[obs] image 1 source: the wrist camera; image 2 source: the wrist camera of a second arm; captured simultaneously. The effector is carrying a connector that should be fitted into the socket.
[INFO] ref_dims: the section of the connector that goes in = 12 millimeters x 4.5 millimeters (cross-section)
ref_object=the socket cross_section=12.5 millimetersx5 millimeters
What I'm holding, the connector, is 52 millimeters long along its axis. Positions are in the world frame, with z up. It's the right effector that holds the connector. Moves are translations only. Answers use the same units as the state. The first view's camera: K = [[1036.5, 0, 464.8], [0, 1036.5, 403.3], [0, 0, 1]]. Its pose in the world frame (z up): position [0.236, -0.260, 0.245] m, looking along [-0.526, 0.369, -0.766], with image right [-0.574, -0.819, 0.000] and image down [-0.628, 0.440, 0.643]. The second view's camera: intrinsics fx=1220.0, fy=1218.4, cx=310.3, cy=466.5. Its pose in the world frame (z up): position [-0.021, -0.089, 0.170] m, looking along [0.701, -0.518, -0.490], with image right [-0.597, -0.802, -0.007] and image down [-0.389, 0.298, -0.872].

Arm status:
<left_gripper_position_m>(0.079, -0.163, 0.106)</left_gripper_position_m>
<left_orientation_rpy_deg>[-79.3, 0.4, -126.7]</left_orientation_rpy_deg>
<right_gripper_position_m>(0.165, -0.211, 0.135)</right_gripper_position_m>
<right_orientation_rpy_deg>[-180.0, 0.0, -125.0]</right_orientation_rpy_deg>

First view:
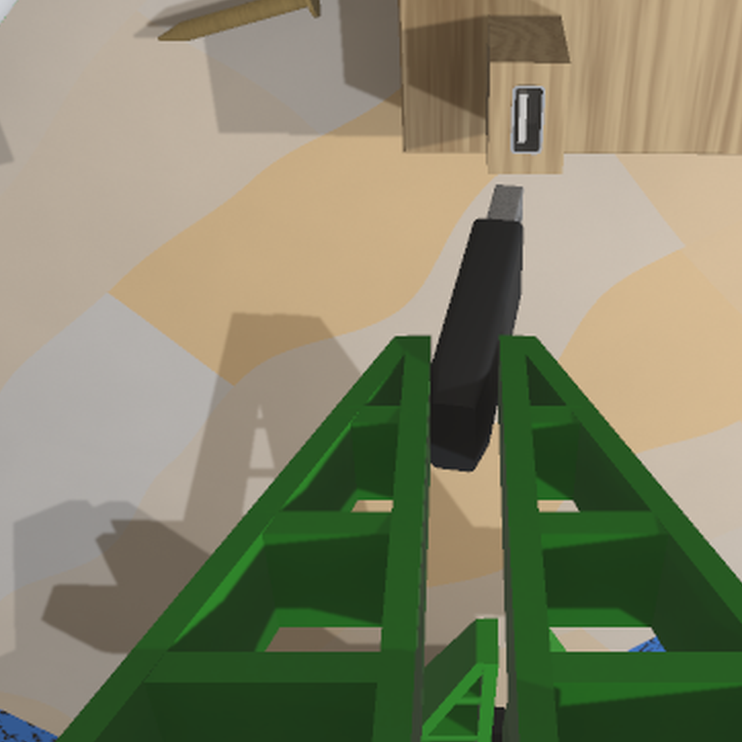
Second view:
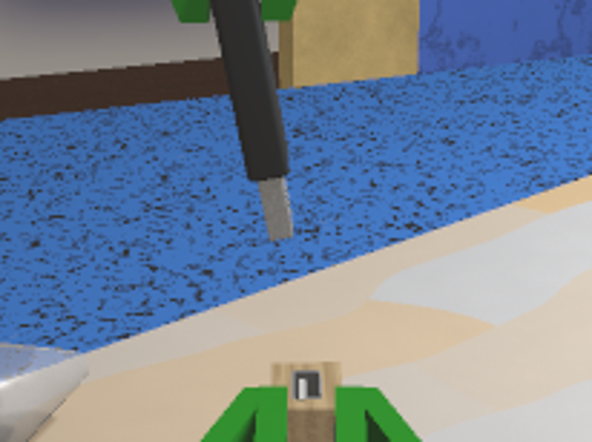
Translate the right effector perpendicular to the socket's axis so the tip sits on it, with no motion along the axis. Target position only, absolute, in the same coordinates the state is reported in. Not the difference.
(0.163, -0.215, 0.135)
